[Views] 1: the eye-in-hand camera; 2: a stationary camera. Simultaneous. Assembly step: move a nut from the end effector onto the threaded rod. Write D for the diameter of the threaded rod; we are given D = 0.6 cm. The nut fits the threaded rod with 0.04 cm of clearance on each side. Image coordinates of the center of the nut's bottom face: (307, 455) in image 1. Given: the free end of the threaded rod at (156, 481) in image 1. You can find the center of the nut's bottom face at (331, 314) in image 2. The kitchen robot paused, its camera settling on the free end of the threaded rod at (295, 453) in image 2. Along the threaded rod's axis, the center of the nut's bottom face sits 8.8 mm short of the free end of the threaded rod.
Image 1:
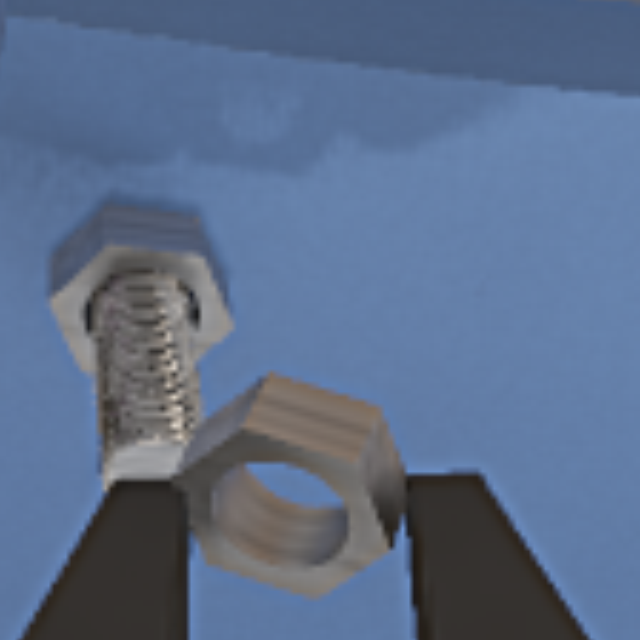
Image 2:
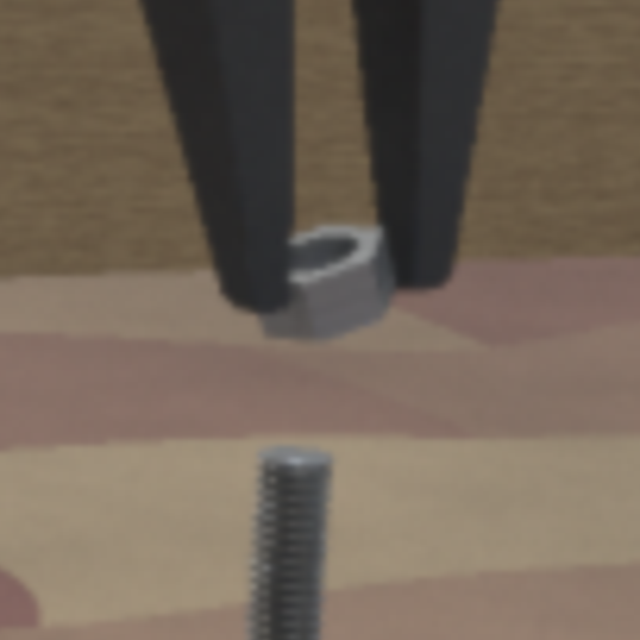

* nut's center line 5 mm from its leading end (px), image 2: (315, 255)
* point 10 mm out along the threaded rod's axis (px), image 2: (304, 322)
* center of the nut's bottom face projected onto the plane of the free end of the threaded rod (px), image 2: (323, 428)
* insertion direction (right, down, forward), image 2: [-0.07, 0.98, 0.17]

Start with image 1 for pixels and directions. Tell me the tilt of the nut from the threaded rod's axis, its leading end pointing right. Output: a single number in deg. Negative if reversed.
21.1
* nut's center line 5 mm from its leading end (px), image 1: (280, 514)
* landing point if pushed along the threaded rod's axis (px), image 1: (290, 358)

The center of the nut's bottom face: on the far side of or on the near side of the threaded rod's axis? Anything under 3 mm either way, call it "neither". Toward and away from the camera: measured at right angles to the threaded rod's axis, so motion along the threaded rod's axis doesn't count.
near side
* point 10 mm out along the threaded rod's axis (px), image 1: (166, 595)
